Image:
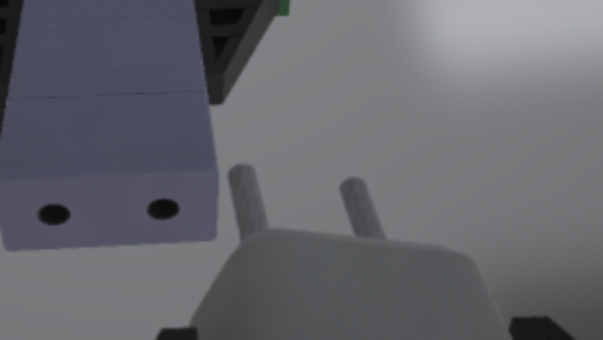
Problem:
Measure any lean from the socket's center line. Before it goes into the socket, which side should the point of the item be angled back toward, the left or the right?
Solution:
It should be angled back toward the right.

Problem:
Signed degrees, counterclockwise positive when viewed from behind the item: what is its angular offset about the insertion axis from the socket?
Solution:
-18.4

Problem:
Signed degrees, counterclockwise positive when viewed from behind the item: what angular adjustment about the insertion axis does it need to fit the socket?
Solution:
+18.4

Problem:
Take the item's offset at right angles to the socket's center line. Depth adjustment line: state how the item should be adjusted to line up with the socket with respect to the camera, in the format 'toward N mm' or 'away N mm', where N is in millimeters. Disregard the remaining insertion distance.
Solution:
away 14.1 mm

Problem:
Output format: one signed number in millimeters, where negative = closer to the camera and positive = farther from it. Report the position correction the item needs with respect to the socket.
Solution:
14.1

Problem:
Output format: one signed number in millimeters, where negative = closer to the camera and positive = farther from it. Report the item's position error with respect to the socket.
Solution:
-14.1

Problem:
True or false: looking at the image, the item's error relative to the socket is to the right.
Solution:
True

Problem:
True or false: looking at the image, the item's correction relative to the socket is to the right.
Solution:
False

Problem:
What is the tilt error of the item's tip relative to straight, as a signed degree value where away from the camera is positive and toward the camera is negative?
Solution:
-2.7°

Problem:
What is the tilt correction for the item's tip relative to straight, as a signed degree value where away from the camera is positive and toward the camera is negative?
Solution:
+2.7°

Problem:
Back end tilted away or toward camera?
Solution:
away
